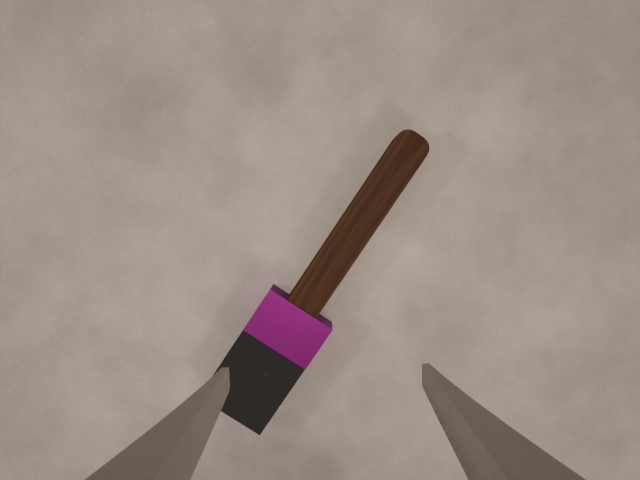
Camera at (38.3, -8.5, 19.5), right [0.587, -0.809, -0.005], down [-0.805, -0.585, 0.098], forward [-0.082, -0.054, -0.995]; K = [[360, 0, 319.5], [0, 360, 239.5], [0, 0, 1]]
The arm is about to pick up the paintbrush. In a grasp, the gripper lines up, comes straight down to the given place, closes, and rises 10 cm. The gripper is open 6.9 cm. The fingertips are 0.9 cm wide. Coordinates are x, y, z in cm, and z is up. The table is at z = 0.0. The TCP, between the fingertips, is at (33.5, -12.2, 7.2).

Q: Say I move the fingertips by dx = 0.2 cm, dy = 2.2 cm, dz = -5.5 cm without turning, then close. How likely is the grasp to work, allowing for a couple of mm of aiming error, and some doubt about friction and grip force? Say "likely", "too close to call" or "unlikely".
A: unlikely

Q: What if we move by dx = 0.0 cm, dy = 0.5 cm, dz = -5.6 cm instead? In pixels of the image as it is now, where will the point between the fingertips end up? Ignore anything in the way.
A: (316, 318)

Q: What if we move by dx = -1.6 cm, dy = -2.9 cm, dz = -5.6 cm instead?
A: (351, 380)
